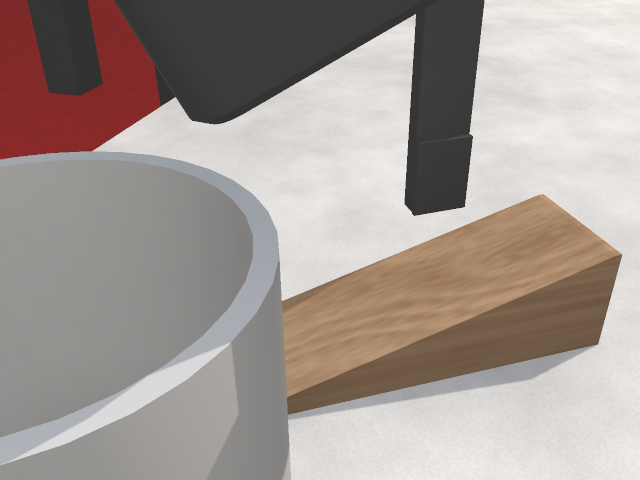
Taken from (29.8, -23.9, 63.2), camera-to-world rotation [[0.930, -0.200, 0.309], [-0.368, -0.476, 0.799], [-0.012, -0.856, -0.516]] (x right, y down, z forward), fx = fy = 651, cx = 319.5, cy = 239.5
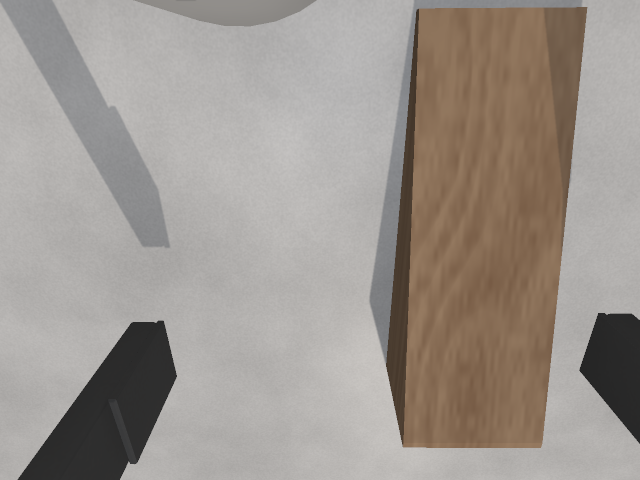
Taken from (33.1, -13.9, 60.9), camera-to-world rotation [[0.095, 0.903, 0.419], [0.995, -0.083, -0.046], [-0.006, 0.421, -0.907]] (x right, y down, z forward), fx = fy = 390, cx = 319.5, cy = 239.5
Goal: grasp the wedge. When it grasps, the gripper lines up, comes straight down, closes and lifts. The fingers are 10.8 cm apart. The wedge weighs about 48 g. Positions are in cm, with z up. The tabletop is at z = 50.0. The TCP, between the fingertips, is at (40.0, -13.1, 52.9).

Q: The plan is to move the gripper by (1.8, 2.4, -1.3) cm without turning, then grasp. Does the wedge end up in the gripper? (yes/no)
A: yes

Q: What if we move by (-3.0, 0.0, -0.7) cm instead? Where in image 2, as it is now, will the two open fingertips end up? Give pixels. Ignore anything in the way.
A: (151, 234) and (591, 225)

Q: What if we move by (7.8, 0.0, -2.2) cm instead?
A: (240, 464) and (514, 461)
